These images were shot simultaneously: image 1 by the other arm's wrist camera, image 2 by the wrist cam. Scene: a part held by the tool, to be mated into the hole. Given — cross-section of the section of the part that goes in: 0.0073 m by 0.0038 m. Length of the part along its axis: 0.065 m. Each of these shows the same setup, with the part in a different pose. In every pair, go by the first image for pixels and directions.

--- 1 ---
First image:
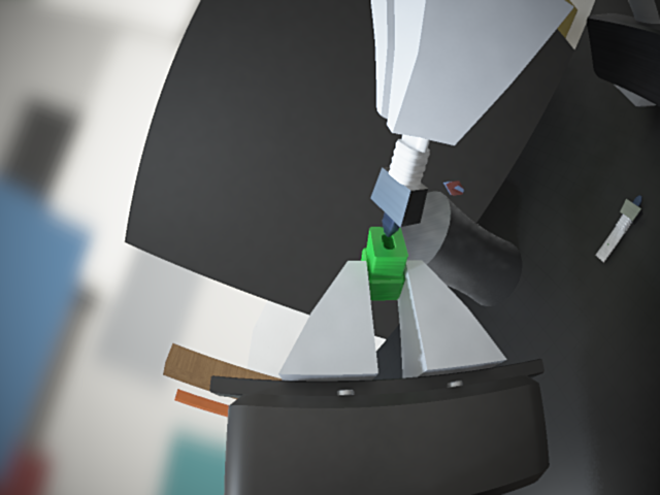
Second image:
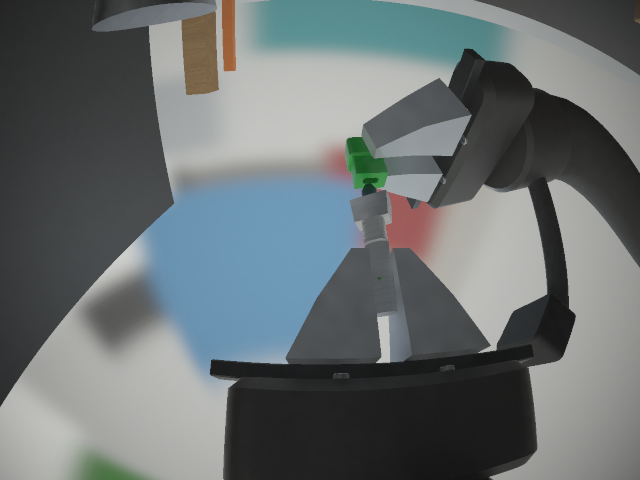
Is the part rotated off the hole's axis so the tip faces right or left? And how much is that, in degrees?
5° left
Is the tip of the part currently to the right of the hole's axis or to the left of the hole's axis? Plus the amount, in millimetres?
0.9 mm left
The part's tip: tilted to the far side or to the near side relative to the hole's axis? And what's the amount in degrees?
7° to the near side
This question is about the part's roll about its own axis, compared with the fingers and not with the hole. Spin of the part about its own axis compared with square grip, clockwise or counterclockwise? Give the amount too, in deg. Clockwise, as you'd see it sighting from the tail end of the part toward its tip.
25° counterclockwise
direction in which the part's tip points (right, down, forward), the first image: [-0.12, 0.75, 0.64]

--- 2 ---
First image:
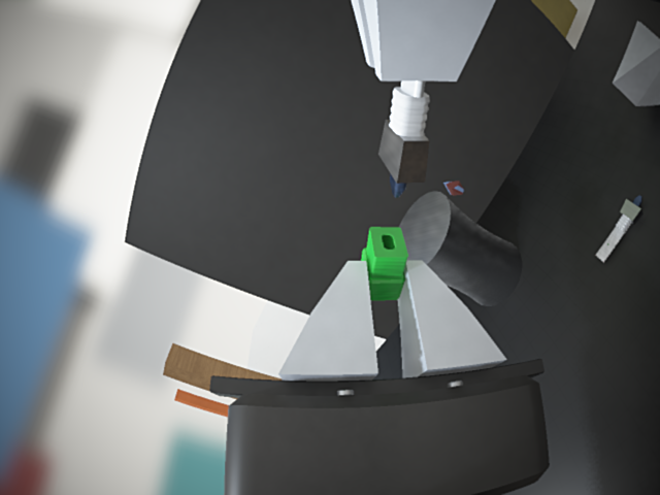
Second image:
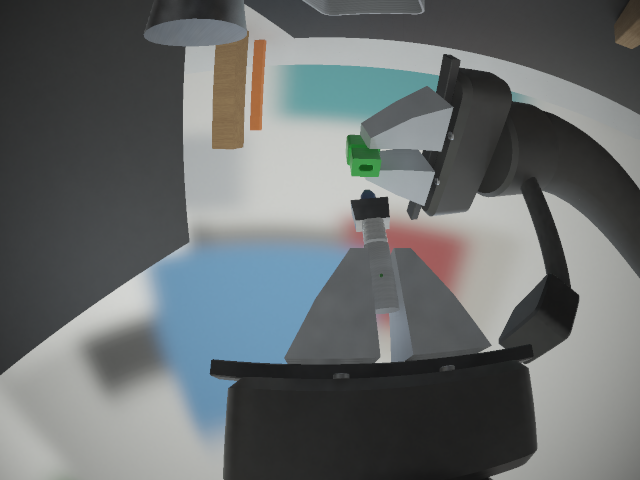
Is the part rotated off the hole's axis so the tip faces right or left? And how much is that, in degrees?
0°
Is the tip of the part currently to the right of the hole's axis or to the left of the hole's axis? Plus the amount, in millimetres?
0.6 mm left
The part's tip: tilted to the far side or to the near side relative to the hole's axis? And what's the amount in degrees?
0°
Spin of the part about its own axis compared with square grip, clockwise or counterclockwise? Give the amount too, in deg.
9° counterclockwise
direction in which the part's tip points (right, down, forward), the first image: [0.00, 0.70, 0.71]
